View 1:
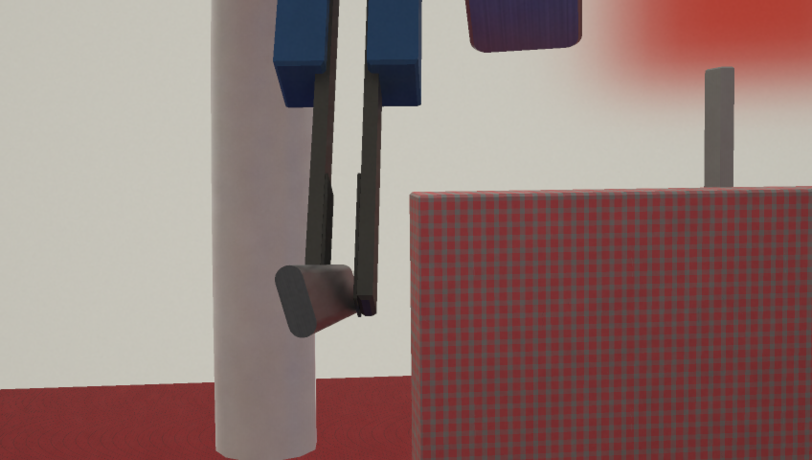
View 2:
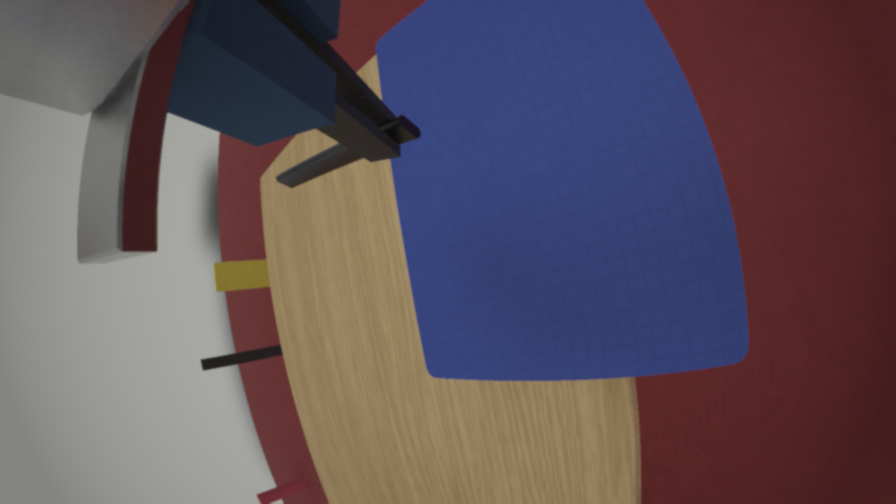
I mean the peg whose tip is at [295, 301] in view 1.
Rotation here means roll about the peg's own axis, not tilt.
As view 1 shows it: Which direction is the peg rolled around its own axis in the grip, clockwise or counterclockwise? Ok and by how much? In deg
Counterclockwise, 17.0°
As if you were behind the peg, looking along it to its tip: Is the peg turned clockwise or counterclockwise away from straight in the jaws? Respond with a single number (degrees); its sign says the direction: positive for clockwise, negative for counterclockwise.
+17.0
